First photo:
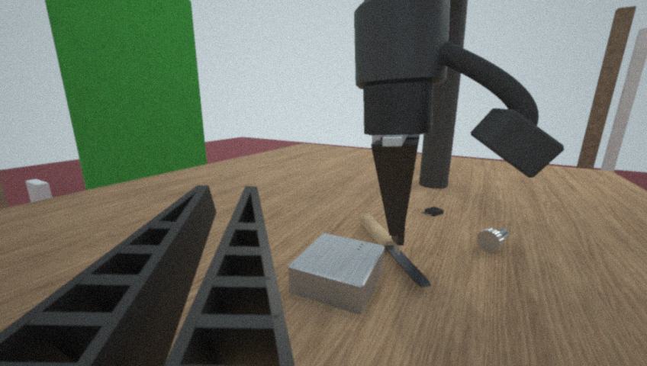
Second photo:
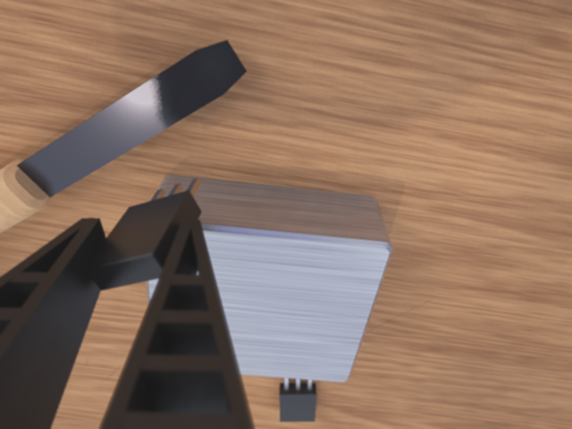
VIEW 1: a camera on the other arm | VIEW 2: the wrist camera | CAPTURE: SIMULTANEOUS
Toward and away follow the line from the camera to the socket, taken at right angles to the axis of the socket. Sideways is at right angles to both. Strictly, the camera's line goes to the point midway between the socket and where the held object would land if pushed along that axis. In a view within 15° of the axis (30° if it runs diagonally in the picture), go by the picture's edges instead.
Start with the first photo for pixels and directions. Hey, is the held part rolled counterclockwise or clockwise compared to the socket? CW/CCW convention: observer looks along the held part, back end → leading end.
Counterclockwise
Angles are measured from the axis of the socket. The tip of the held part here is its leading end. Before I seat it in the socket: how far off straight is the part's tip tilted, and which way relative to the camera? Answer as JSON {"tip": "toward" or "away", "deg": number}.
{"tip": "toward", "deg": 8}
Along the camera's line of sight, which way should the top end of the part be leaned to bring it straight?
Toward the camera
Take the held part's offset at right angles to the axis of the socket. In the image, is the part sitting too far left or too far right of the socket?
Right
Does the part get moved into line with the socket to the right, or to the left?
left
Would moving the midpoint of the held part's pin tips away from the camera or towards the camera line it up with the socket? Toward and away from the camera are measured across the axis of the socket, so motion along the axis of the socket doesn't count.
Away
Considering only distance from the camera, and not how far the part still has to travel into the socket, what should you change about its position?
Move it farther from the camera
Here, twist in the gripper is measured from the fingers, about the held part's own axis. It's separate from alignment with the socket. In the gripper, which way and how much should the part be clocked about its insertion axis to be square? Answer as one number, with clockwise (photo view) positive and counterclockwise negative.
22°
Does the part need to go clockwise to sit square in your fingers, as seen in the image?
Yes
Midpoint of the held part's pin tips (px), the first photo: (396, 252)
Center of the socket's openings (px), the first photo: (360, 246)
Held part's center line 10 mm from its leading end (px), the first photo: (397, 241)
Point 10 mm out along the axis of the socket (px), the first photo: (360, 236)
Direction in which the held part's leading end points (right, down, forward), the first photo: [-0.03, 0.99, 0.14]
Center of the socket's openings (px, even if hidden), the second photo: (186, 281)
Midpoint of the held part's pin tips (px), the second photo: (179, 186)
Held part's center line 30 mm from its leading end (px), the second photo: (127, 270)
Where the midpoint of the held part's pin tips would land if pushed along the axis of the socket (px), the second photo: (179, 184)
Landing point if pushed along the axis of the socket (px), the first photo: (396, 253)
